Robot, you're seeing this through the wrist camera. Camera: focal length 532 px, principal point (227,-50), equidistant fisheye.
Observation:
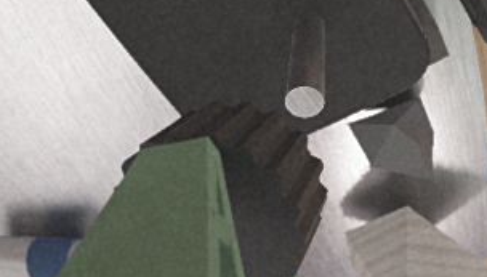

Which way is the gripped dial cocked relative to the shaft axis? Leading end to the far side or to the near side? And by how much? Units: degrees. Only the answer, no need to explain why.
18° to the far side

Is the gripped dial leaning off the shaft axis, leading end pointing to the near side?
No

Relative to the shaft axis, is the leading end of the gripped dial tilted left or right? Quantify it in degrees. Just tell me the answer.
13° right

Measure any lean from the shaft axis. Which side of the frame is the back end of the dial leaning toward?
Left

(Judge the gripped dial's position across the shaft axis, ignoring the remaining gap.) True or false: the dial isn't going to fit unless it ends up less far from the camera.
False

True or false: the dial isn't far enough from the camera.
True

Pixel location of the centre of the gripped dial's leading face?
(239,183)

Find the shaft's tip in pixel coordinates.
(304,102)

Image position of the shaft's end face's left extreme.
(285,100)

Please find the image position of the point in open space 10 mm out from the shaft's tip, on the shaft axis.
(302,135)

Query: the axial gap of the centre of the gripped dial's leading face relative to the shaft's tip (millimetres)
29

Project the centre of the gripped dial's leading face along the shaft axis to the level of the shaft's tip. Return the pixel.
(261,74)

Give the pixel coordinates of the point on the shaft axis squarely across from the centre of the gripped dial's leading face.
(295,214)
